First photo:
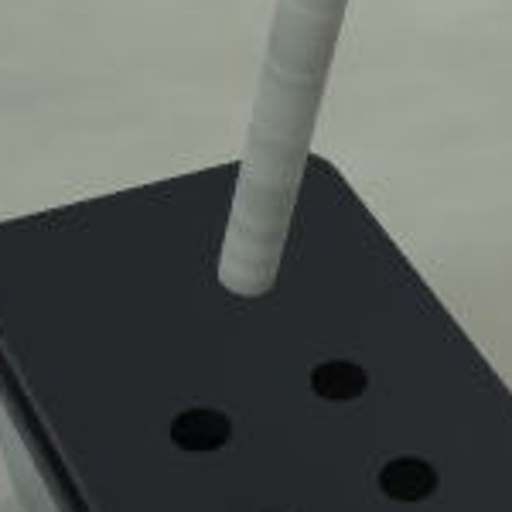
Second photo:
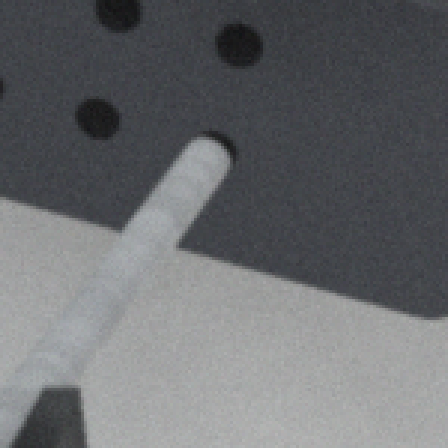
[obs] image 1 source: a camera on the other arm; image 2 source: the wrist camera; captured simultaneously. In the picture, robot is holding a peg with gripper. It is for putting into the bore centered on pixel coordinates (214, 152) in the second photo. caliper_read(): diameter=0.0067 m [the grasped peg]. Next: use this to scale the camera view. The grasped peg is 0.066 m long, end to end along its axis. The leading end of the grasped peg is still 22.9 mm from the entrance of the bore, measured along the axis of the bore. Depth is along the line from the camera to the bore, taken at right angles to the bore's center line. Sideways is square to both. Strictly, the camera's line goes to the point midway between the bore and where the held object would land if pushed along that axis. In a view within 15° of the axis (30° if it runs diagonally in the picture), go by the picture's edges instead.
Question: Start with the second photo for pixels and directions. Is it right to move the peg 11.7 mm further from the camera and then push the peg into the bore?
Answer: No. Tilt the peg's rear end 6° to the right and 10° nearer to the camera, pivoting on its tip. Then make that move, and guide it straight in.
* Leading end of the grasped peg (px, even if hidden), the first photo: x=245, y=276
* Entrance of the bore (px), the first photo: x=339, y=380
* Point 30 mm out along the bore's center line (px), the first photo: x=339, y=217
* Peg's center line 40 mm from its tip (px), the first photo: x=307, y=21
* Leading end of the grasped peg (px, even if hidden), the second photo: x=209, y=157
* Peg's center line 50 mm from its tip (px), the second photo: x=45, y=380
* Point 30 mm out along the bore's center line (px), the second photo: x=169, y=242
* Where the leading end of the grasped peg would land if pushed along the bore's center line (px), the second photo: x=240, y=94
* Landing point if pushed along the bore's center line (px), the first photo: x=253, y=399
